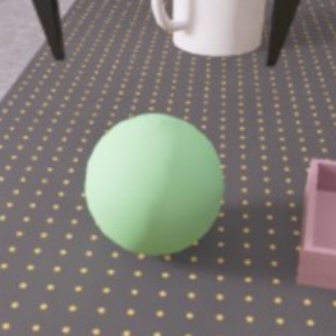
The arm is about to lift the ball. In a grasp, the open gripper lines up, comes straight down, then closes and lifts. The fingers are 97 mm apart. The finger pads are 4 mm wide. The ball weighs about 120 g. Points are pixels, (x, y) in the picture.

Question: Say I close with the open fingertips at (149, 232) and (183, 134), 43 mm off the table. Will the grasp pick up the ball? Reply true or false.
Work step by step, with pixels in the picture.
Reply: Way in: clear.
The fingers overlap it by 29 mm from their tips.
Width at the pads: 69 mm
Once gripped, the pads press on it about 15° from head-on.
Weight: about 120 g
Center of mass: (154, 186), 8 mm horizontally from the middle of where it's gripped
The pads can hold that.
Answer: true
